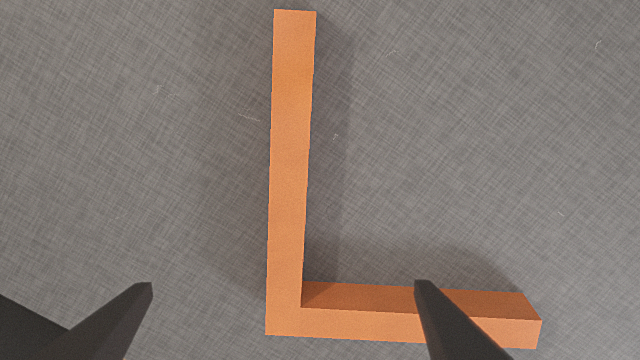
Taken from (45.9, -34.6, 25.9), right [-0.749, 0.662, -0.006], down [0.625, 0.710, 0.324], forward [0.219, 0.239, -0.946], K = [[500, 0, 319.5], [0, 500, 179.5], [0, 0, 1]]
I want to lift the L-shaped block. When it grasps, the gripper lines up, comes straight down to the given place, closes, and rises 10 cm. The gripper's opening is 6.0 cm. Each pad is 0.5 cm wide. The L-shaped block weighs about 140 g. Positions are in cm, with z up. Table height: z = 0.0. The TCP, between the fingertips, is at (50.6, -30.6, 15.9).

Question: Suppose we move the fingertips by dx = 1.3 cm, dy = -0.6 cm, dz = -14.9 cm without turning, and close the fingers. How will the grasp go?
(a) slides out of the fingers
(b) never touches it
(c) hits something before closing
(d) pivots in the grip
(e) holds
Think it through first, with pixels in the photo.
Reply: Open fingertips: (220, 143) and (337, 141)
Their height above the table: 1.0 cm
Way in: clear.
The fingers overlap it by 1.8 cm from their tips.
Width at the pads: 1.8 cm
Once gripped, the pads press on it head-on.
Weight: about 140 g
Center of mass: (347, 242), 6.2 cm horizontally from the middle of where it's gripped
The pads can hold that.
Answer: e

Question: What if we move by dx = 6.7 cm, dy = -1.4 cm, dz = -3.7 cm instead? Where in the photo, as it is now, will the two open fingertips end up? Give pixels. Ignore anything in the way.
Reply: (16, 319) and (201, 317)

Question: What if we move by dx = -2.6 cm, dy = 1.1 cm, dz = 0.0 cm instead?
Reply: (267, 254) and (536, 251)

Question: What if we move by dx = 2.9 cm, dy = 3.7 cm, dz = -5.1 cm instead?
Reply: (220, 327) and (388, 326)

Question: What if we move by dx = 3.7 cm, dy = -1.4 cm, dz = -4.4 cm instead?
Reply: (86, 255) and (271, 253)

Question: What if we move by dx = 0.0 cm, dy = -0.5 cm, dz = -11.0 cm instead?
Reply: (225, 147) and (363, 146)

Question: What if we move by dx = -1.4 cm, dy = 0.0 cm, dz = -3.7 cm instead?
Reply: (224, 195) and (429, 193)
